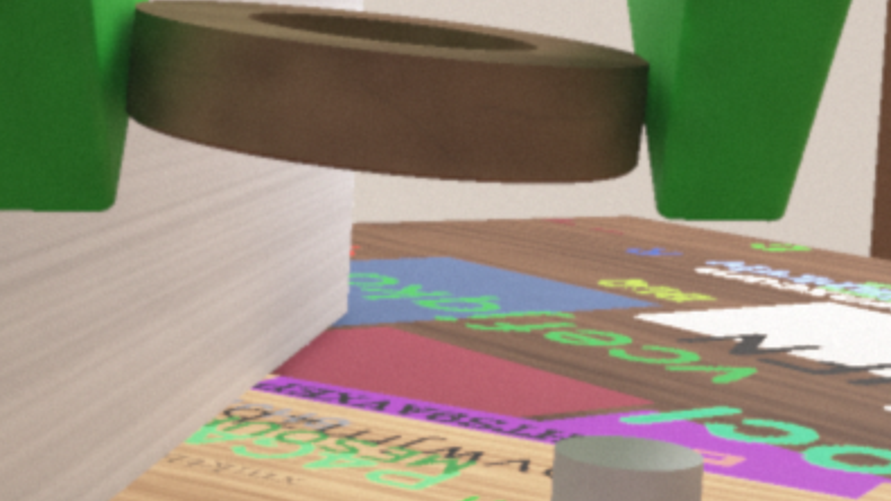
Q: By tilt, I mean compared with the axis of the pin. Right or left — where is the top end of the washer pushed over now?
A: It is pushed over to the right.

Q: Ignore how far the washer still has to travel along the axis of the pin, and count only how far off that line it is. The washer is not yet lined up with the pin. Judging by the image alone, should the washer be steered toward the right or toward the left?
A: Toward the right

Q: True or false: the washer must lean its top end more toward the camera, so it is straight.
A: False

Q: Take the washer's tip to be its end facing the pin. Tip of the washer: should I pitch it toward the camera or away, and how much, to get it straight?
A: Toward, 3°

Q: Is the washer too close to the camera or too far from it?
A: Too far

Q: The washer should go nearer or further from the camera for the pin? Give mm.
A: Nearer, 27.3 mm.
